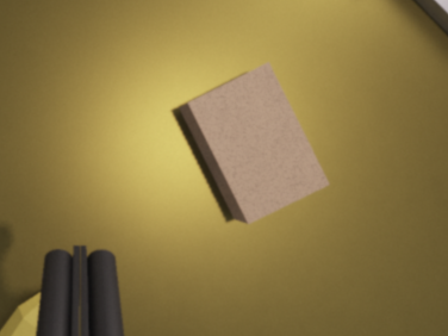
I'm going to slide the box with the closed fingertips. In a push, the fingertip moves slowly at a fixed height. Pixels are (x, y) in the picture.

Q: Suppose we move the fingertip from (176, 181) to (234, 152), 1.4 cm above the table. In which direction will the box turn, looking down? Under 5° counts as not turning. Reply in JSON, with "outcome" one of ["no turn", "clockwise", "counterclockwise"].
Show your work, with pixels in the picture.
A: In the picture, it goes mostly right.
The center of mass is at (251, 144).
The push's line passes through the center of mass.
Pushing right, through the center of mass, slides it with almost no turn.
Answer: {"outcome": "no turn"}
